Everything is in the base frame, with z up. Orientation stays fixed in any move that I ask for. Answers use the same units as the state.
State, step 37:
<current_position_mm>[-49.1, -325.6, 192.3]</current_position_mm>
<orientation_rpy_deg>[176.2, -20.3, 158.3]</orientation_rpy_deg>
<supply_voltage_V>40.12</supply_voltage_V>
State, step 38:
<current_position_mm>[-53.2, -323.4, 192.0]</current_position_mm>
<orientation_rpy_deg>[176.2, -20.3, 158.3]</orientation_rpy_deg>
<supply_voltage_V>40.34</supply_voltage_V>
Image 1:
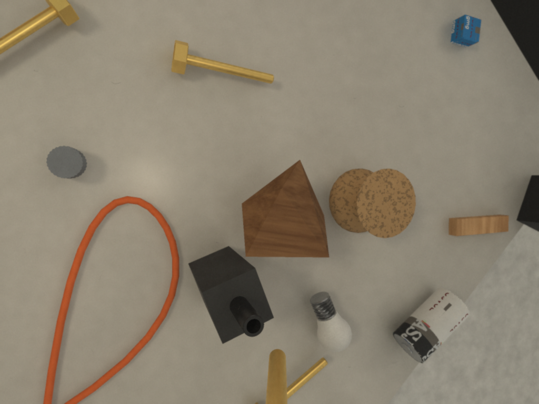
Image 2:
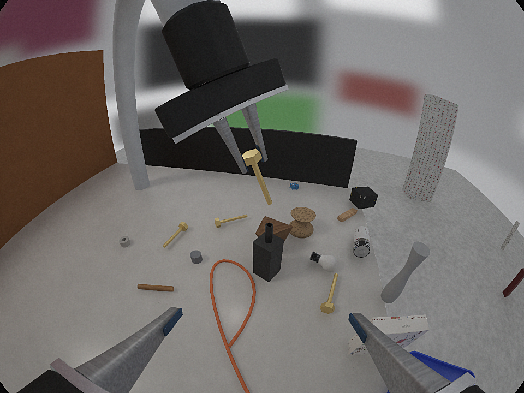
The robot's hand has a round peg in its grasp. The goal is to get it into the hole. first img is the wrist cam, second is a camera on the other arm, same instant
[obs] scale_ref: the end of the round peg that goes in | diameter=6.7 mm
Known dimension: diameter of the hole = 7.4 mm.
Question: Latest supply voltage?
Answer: 40.34 V
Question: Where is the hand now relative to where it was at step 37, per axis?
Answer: [-4.1, 2.2, -0.3]
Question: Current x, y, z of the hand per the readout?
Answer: [-53.2, -323.4, 192.0]
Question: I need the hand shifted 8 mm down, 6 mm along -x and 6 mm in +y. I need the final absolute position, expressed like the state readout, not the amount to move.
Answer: [-59.2, -317.4, 184.0]
